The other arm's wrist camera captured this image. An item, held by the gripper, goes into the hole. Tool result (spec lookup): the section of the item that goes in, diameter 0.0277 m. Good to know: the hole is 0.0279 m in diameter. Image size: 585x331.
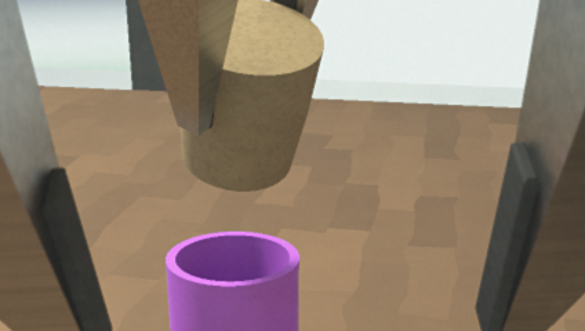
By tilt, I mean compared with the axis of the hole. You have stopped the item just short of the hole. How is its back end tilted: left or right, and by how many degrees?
Right, 6°
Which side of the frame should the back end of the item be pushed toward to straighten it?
Left
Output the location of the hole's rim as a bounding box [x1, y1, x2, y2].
[175, 235, 289, 281]
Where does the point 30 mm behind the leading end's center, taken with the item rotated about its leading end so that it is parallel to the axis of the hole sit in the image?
[234, 16]
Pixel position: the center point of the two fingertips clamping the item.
[240, 90]
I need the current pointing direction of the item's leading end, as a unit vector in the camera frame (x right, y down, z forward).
[-0.13, 0.70, 0.70]
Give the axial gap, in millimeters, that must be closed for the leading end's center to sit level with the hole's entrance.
27 mm
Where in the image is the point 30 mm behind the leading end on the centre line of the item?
[251, 34]
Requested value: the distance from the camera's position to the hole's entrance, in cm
20.6 cm
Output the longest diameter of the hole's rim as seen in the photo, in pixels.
115 px
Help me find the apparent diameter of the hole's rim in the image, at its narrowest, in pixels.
46 px
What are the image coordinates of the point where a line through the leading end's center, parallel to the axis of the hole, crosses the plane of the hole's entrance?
[239, 268]
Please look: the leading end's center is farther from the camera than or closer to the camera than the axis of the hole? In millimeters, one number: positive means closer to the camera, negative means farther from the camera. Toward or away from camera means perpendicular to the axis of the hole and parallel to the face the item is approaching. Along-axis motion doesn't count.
7
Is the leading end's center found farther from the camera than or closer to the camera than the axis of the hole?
Closer
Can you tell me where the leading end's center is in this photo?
[237, 155]
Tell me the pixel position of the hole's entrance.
[232, 256]
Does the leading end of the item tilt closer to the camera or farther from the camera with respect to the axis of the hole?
Farther
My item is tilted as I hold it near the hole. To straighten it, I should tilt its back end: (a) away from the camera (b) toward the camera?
a
